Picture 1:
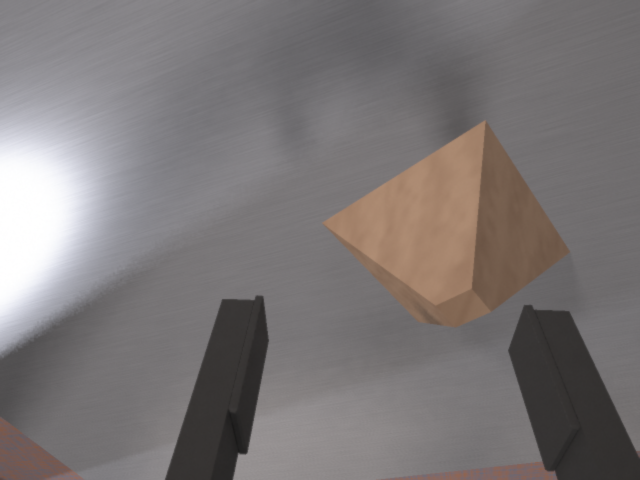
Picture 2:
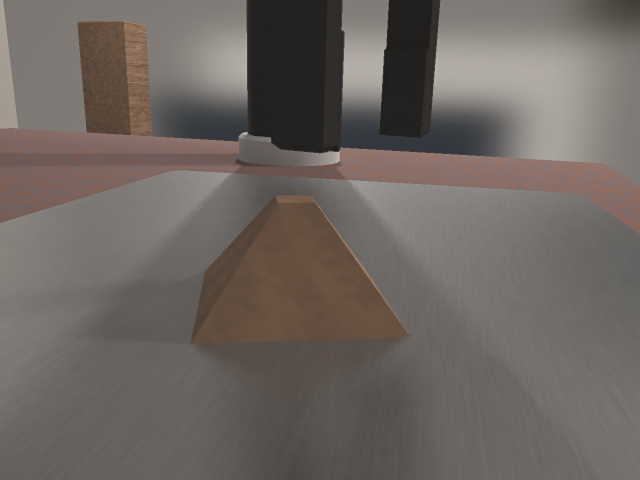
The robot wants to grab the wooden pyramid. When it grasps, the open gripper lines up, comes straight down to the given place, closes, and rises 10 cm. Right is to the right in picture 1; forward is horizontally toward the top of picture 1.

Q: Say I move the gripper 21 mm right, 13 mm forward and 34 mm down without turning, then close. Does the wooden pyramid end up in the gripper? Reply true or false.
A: false

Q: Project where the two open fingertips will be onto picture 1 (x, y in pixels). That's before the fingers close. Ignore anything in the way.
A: [361, 193] and [576, 197]

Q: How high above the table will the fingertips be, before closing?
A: 12 mm
